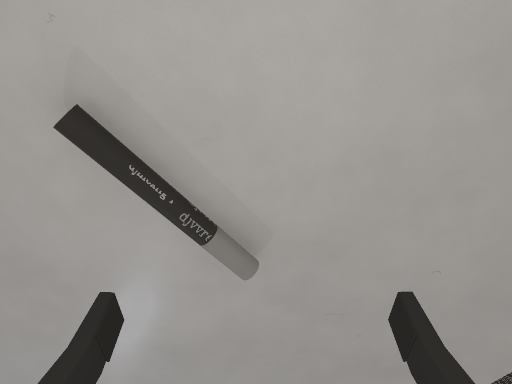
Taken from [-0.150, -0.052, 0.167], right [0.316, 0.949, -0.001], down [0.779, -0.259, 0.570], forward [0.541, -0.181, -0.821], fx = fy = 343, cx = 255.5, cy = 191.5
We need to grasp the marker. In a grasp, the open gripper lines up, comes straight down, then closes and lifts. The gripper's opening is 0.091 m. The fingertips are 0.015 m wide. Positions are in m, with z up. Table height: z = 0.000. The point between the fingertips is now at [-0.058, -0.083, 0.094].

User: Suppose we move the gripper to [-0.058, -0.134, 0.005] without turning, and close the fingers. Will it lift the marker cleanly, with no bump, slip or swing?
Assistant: Yes.

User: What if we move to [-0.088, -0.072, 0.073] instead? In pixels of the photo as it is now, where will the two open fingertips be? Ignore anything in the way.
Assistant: [123, 191] and [396, 191]

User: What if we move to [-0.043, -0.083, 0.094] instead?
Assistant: [142, 332] and [396, 331]
